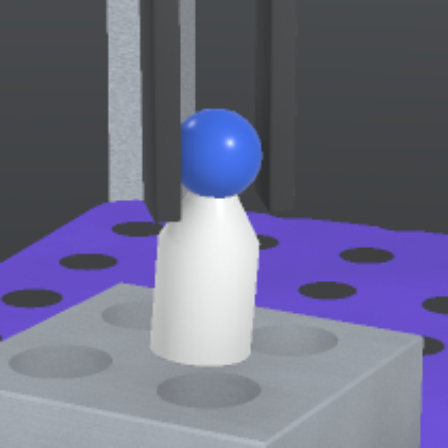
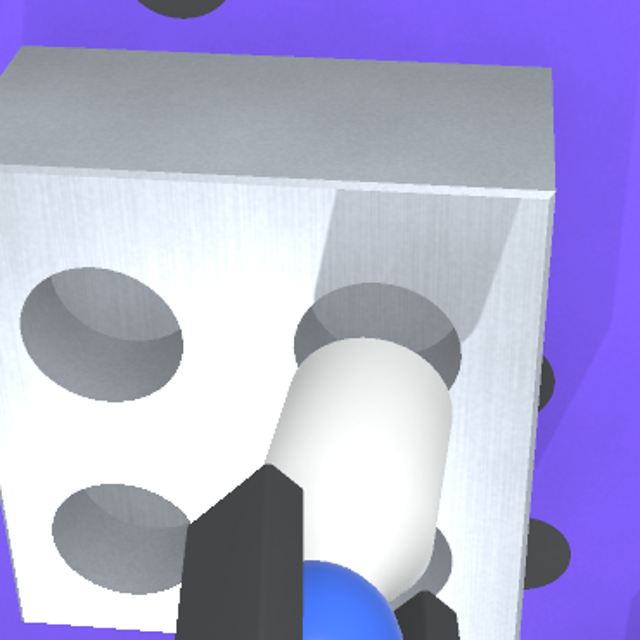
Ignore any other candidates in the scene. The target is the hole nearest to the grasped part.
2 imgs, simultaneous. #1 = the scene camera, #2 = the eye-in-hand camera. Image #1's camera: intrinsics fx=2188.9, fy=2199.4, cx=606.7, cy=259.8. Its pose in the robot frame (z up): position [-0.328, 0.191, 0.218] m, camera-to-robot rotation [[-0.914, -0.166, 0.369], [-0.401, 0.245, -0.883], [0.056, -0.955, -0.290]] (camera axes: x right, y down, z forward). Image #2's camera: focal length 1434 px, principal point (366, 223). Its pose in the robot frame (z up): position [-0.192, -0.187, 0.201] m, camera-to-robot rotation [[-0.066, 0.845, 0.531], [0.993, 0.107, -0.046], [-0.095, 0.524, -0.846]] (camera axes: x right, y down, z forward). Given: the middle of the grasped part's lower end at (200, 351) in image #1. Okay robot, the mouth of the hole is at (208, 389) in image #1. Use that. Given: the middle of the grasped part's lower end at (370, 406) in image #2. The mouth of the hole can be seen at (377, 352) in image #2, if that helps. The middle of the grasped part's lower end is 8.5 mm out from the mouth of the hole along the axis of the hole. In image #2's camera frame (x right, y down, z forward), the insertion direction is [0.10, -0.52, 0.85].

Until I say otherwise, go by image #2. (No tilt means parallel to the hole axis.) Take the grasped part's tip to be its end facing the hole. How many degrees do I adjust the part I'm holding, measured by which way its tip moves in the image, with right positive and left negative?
-3°
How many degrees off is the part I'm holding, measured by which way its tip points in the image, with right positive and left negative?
3°
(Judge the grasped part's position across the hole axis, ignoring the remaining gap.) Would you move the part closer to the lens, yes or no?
Yes
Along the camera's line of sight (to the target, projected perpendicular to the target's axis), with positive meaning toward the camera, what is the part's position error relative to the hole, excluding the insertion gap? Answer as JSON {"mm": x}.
{"mm": -2.3}
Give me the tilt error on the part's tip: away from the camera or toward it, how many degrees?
Away from the camera, 3°
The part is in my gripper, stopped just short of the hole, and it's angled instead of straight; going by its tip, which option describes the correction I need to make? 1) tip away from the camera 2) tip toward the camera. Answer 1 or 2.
2
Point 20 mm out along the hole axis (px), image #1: (209, 303)
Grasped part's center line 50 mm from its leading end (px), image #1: (218, 129)
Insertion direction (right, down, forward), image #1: [-0.06, 0.96, 0.29]
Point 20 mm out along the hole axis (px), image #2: (362, 450)
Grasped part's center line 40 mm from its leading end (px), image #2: (318, 625)
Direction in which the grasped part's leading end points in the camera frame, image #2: [0.14, -0.47, 0.87]
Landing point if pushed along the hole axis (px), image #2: (376, 366)
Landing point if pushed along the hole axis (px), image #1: (200, 387)
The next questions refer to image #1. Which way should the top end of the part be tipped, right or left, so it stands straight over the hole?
It should be tipped left.
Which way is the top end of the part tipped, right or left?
It's tipped right.
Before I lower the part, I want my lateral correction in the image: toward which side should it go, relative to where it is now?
The right.
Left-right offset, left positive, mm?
1.9 mm
